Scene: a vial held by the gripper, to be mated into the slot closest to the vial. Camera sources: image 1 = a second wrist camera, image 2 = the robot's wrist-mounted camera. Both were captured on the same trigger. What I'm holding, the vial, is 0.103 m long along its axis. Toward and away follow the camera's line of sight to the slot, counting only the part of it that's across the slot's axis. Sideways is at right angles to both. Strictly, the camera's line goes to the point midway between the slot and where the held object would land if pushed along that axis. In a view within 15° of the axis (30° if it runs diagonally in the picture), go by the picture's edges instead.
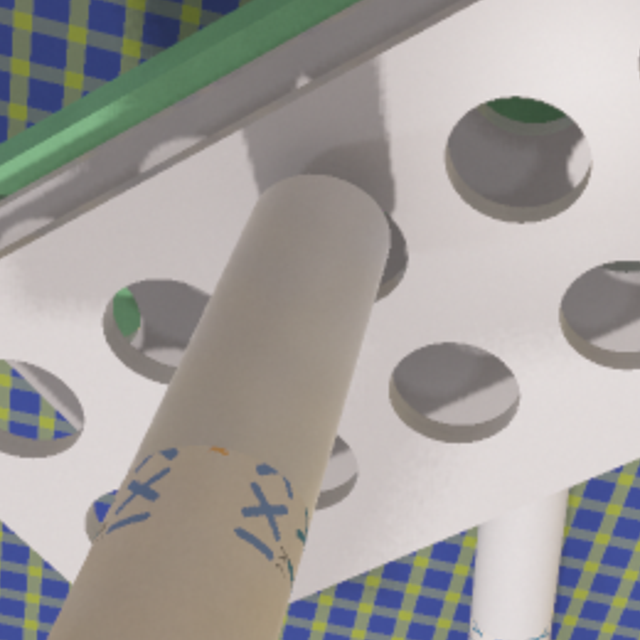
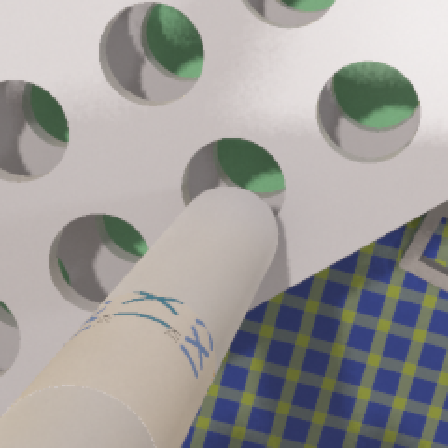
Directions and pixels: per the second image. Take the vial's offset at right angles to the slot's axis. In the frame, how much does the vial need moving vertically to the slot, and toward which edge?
7 mm, toward the top edge
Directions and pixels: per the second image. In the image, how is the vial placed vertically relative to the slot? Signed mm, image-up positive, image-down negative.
-7 mm
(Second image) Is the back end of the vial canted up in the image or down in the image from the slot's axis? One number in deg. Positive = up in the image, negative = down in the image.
1
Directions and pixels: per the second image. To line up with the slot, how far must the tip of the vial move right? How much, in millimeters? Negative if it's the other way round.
0
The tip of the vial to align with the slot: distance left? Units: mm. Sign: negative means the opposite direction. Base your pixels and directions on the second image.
0
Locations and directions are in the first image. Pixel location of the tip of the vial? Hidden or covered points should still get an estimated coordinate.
(322, 229)
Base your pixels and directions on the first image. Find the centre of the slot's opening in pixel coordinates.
(337, 251)
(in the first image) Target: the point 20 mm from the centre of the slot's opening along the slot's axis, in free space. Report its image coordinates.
(305, 339)
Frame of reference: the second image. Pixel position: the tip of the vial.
(229, 233)
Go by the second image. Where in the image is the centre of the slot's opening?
(233, 188)
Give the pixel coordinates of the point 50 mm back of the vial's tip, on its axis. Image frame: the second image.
(147, 355)
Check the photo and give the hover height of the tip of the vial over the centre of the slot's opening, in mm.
5 mm
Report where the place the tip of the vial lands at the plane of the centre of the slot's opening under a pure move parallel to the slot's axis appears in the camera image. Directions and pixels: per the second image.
(235, 224)
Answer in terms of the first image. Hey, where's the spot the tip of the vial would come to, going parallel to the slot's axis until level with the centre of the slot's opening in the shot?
(330, 209)
